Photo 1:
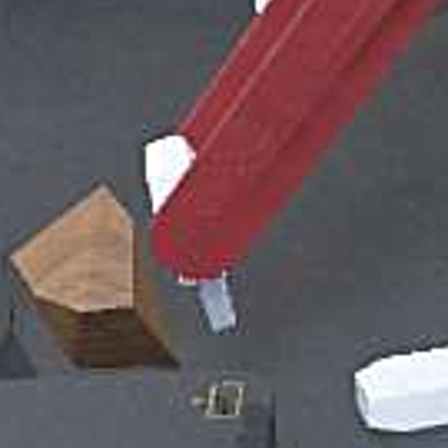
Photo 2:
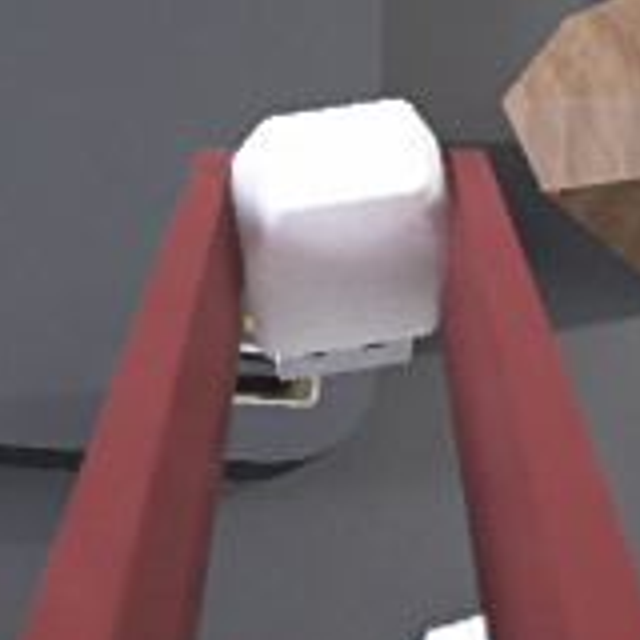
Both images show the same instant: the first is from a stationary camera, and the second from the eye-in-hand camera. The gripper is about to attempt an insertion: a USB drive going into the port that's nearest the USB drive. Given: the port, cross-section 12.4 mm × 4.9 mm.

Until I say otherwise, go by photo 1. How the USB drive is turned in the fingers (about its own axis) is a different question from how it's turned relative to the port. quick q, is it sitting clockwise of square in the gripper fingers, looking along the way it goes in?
no

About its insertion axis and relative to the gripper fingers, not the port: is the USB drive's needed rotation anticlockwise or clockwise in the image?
clockwise

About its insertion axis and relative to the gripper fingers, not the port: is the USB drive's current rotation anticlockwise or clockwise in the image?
anticlockwise

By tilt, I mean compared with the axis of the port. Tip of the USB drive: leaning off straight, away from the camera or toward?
Away

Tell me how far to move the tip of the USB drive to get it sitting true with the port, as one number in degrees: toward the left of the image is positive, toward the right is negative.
12°

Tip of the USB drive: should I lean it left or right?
Left.

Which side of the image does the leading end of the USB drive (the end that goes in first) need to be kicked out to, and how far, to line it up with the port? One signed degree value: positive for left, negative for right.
12°

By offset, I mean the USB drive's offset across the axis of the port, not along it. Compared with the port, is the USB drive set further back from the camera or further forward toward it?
Further back

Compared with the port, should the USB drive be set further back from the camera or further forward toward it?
Further forward

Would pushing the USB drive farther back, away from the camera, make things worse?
Yes

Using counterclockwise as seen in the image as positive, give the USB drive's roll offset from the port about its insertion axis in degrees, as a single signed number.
10

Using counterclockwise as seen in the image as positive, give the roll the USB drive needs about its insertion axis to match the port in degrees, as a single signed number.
-10

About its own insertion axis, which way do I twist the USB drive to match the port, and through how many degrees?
Clockwise, through 10 degrees.
